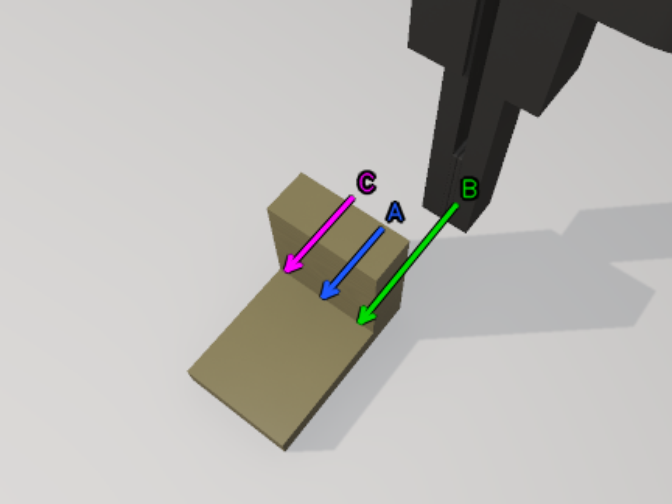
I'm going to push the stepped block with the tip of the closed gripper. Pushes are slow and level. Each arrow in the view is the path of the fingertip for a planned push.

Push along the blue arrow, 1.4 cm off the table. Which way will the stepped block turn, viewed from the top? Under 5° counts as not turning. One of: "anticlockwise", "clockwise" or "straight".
straight
